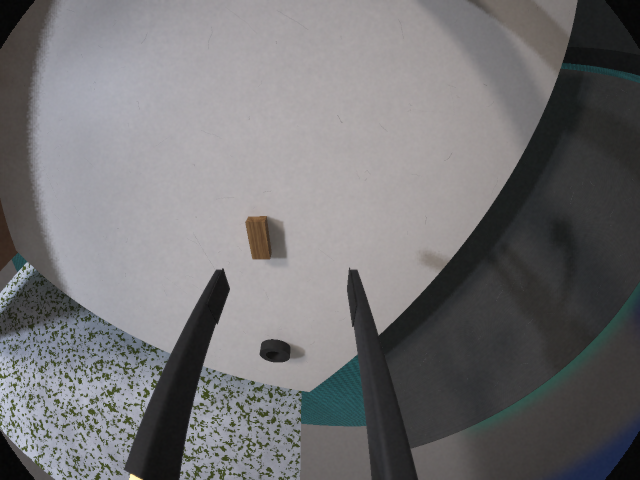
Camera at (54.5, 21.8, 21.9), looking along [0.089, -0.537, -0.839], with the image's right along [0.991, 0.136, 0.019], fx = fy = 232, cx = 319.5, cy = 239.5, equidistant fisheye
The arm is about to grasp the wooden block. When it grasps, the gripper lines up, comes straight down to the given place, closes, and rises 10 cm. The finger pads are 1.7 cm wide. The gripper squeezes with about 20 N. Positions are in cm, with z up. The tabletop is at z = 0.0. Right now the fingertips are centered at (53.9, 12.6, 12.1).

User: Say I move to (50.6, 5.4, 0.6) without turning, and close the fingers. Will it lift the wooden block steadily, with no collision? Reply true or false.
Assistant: true
